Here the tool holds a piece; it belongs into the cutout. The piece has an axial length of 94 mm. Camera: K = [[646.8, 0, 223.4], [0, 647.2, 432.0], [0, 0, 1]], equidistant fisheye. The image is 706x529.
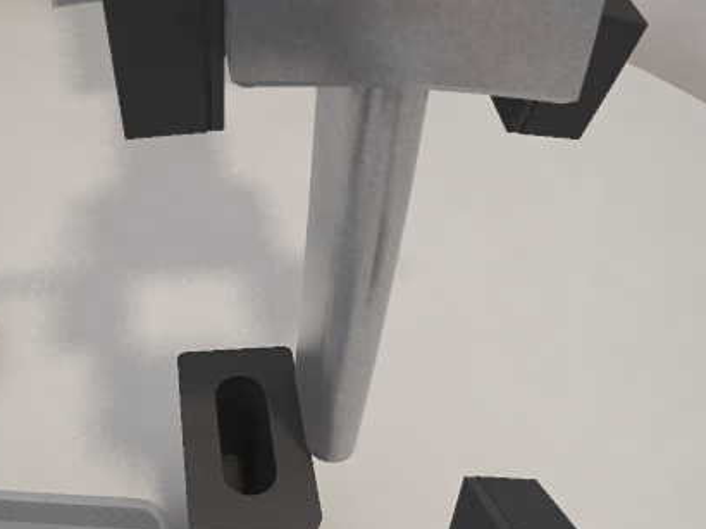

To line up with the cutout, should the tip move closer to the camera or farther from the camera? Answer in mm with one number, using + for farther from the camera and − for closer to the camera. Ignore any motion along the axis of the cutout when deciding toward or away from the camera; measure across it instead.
-7.3
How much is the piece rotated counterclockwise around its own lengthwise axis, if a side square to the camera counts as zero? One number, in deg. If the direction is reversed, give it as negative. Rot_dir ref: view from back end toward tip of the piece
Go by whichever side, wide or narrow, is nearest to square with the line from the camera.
+16
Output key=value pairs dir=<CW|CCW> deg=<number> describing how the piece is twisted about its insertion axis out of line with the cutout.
dir=CW deg=2
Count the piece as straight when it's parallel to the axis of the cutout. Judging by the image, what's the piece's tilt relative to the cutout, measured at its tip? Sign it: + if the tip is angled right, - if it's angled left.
3°
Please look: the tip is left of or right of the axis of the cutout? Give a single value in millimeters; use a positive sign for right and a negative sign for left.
+12.6
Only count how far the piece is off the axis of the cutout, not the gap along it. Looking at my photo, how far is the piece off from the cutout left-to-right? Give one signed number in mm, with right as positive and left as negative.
+12.6 mm
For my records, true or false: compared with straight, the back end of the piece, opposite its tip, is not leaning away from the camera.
False
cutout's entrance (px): [245, 432]
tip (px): [324, 406]
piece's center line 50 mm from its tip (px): [360, 148]
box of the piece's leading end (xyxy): [294, 357, 355, 462]
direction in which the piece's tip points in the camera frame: [0.02, 0.59, 0.81]
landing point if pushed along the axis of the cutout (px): [323, 410]
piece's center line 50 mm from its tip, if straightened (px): [383, 168]
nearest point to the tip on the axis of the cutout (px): [245, 428]
